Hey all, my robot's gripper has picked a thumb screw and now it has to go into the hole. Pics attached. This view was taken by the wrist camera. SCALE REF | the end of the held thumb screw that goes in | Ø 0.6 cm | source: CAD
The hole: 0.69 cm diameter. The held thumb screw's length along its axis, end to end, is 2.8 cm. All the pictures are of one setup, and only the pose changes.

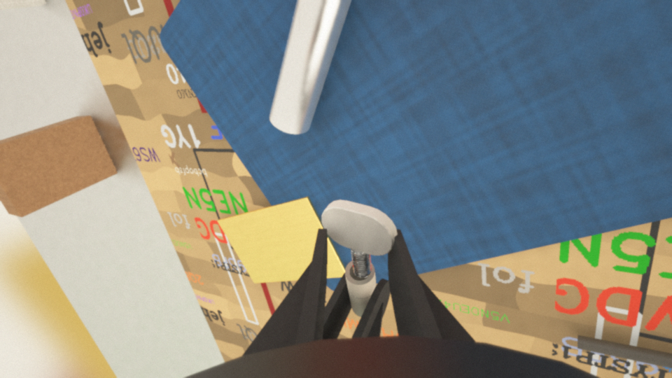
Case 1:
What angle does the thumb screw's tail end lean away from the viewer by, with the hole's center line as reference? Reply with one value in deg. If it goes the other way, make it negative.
9
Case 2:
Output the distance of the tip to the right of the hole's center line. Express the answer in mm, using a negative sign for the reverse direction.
0.9
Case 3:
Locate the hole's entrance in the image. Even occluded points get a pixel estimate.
(359, 271)
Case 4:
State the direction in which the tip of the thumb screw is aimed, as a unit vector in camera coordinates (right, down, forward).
[0.11, 0.79, 0.60]
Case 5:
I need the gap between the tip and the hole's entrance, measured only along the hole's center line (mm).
1.1

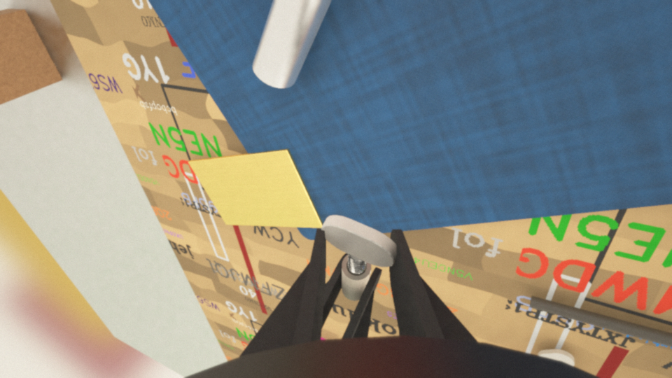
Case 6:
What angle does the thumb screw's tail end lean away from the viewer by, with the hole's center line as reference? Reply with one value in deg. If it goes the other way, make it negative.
0
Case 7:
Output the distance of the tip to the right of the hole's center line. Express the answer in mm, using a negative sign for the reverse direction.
0.0
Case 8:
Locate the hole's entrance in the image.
(356, 265)
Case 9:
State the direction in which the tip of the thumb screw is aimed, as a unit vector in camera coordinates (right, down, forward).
[0.01, 0.53, 0.85]
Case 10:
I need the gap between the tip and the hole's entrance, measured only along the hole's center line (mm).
0.1

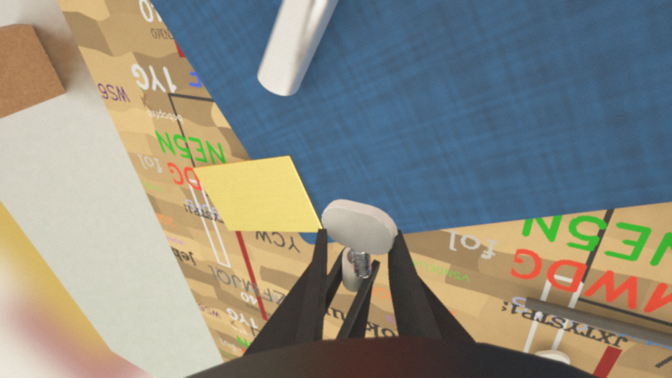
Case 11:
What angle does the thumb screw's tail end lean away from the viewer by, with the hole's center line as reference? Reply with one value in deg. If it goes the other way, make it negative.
19
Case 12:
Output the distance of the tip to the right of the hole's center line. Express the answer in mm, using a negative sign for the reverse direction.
2.7
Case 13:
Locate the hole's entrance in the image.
(356, 256)
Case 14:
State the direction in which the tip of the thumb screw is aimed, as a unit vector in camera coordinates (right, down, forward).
[0.11, 0.80, 0.59]
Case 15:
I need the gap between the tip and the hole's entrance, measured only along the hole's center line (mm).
8.2

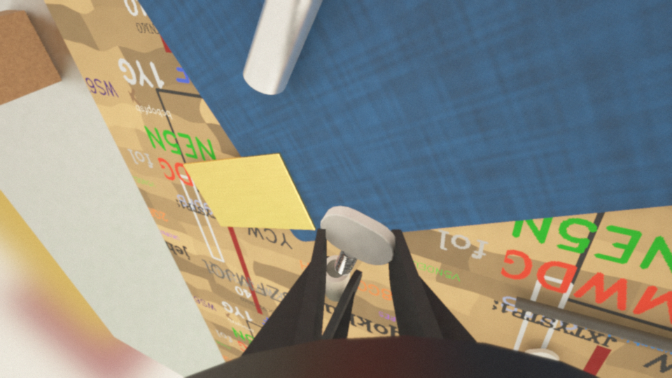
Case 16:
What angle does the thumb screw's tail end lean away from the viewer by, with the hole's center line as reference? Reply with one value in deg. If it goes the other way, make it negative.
8
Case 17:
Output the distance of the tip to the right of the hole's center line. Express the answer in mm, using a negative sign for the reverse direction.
2.4
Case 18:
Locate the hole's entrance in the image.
(335, 268)
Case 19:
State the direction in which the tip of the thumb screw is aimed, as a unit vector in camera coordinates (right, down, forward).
[-0.22, 0.63, 0.75]
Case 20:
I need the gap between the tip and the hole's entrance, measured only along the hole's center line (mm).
7.1

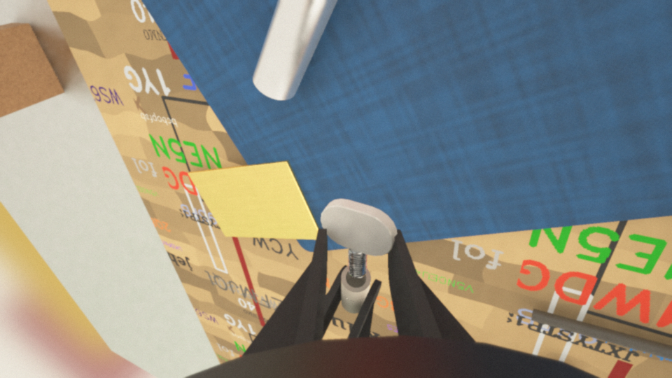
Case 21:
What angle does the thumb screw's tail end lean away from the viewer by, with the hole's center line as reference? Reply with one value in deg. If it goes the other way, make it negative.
19
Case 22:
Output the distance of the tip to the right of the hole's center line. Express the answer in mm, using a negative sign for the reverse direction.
0.3
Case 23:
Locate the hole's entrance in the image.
(356, 277)
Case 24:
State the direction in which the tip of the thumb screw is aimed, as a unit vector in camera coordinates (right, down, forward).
[0.03, 0.80, 0.61]
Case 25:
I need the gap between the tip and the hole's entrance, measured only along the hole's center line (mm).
2.8

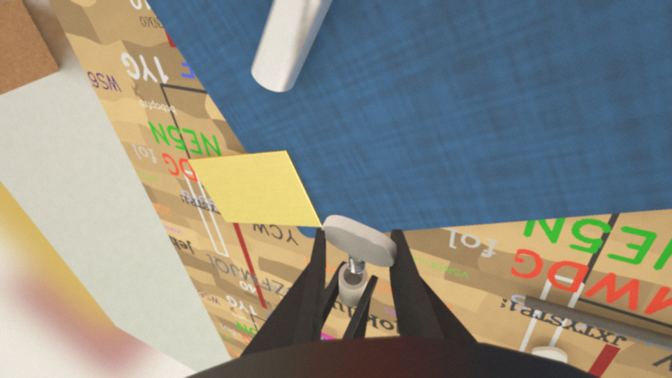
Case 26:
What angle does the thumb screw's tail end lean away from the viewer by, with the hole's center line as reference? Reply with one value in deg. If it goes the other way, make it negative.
1
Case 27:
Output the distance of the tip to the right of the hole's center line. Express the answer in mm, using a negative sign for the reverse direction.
0.8
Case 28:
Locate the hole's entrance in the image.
(353, 275)
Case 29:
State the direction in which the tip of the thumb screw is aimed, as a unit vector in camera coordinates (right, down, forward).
[0.01, 0.53, 0.85]
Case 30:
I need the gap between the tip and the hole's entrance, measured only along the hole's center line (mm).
5.5

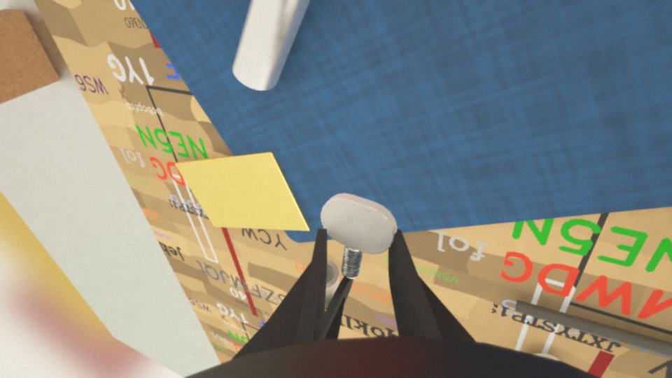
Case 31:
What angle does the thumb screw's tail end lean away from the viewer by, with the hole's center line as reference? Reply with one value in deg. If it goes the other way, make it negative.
28
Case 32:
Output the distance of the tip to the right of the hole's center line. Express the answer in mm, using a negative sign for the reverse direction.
8.5
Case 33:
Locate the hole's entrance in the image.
(323, 273)
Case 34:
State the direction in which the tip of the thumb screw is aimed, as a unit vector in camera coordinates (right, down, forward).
[-0.11, 0.86, 0.50]
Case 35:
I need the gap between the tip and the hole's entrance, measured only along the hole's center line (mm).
1.4

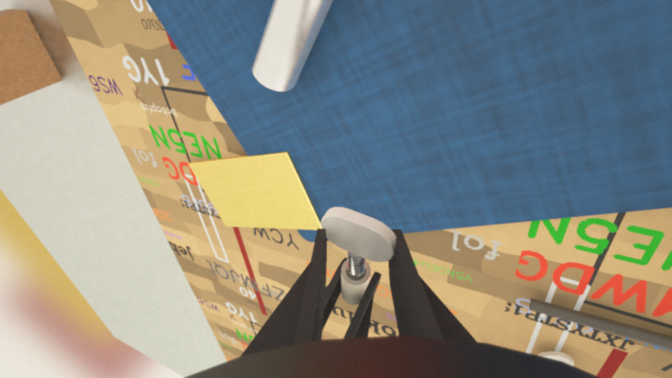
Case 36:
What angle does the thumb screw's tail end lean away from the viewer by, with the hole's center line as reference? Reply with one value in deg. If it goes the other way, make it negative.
9
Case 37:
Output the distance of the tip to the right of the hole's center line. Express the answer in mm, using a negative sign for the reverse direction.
0.0
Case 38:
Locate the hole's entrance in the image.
(355, 270)
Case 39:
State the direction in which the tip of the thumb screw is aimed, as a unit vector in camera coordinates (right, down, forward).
[0.01, 0.66, 0.75]
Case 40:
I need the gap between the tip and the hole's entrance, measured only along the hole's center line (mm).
2.1
